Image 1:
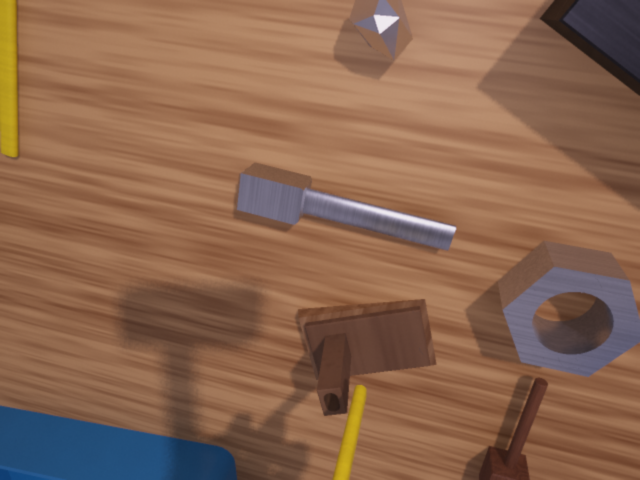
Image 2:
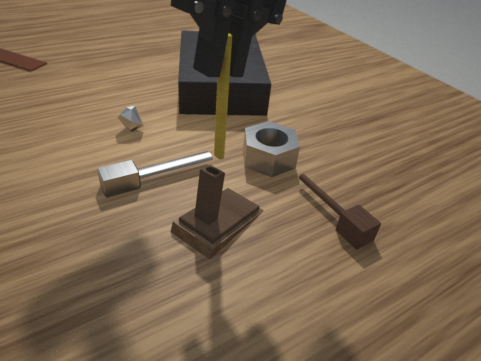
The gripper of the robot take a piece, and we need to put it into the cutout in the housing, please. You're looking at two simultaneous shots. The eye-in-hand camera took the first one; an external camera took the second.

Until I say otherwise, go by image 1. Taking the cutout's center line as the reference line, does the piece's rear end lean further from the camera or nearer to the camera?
Further
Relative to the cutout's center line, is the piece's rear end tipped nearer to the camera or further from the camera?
Further
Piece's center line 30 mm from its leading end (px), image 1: [344, 465]
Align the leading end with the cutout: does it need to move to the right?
No
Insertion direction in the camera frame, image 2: [-0.16, 0.82, 0.55]
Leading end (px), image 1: [360, 392]
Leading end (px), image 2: [219, 156]
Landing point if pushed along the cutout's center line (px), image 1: [360, 387]
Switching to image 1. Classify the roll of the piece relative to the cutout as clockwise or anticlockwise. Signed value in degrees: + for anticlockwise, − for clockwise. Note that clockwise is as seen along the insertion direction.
-13
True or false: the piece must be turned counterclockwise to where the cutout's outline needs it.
True
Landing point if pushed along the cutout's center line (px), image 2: [218, 160]
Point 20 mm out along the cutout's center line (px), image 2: [217, 139]
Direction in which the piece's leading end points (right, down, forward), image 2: [-0.08, 0.77, 0.64]
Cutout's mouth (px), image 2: [212, 170]
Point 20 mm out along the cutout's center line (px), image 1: [326, 447]
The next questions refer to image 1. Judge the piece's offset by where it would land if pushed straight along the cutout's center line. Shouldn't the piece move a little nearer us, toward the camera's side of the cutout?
No
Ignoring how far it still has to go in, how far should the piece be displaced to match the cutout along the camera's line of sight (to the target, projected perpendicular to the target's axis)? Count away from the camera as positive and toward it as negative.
+8 mm
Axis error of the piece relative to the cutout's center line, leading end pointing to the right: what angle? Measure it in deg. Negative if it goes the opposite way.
7
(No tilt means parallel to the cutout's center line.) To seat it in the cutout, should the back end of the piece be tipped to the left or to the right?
right
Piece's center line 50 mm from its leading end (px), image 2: [223, 75]
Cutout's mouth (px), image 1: [331, 402]
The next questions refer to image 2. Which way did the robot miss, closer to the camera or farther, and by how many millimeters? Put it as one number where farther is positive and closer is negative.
+12 mm
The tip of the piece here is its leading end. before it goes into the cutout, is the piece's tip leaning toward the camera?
no
